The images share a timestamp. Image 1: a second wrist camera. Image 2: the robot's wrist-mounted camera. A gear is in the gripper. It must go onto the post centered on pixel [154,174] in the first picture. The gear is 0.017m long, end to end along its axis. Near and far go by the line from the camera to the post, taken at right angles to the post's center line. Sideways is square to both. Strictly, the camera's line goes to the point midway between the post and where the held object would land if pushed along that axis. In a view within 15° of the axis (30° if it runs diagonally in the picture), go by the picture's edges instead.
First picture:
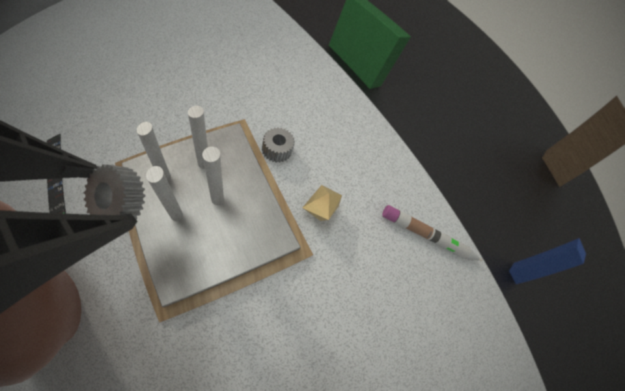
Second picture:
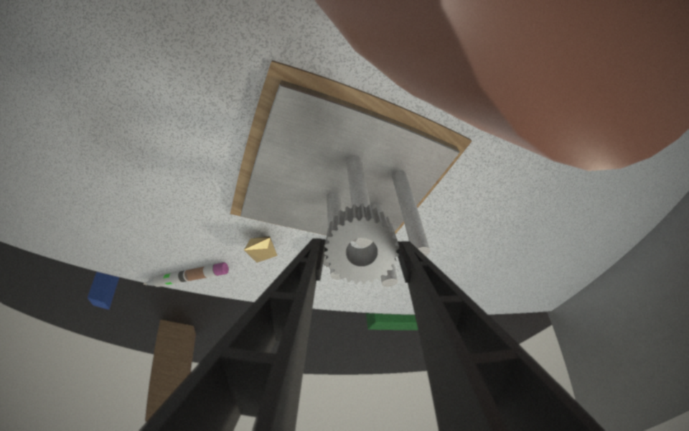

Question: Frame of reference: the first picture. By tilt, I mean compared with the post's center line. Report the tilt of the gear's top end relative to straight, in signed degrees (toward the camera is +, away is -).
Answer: +9°
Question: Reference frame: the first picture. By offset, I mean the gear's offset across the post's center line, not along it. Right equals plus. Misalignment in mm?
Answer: -21.7 mm
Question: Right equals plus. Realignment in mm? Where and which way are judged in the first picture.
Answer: 21.7 mm
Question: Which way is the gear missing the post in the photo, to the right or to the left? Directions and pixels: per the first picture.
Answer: It's missing it to the left.
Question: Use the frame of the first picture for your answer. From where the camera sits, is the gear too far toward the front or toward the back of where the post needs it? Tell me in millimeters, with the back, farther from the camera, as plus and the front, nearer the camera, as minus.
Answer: -7.9 mm
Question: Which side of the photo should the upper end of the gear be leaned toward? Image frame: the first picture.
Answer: The right.
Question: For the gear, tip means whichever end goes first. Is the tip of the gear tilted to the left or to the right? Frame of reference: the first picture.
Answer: The tip is tilted to the right.
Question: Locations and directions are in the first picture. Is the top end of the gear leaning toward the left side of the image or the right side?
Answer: Left side
